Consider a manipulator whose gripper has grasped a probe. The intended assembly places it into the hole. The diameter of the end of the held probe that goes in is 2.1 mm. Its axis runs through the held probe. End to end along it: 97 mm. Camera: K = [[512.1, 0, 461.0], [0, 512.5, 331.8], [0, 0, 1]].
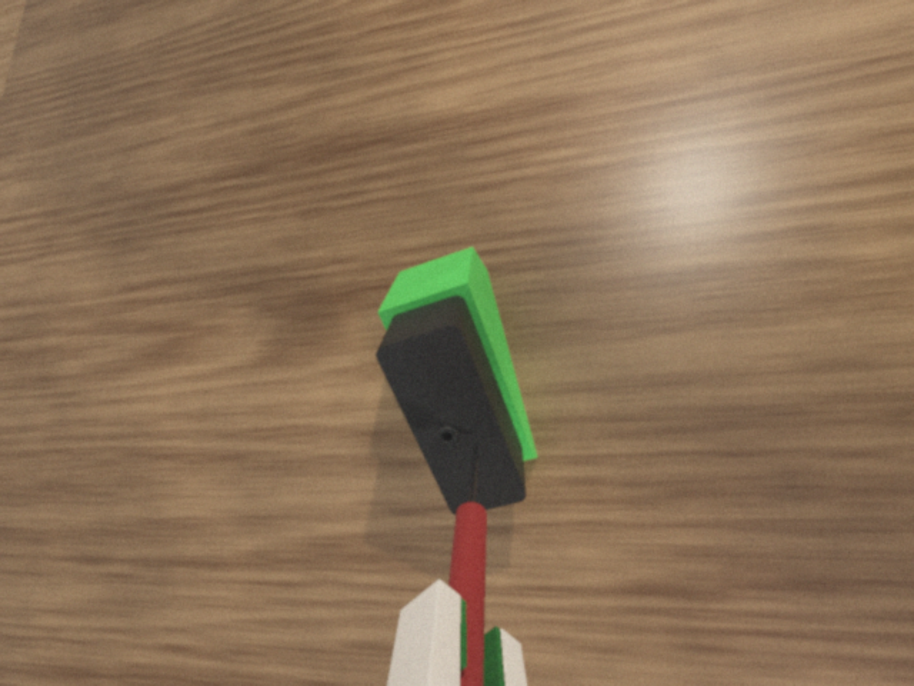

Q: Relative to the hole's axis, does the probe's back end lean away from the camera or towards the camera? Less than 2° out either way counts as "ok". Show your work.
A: Tip at [476, 441]
50 mm back along its center line: [469, 546]
If it were straight, that would be at [470, 561]
The difference has a component of 14.1 px towards the camera
At about 2.89 px/mm, that's 14.1 / 2.89 = 4.9 mm
Its back end leans asin(4.9 / 50) = 6° that way, so its tip points away from the camera
Answer: towards
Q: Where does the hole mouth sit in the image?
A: [447, 437]
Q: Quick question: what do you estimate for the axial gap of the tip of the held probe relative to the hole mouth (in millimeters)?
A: 3.1 mm
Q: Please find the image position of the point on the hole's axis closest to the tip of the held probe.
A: [446, 442]
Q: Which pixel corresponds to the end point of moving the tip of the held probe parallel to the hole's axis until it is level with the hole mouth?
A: [476, 436]
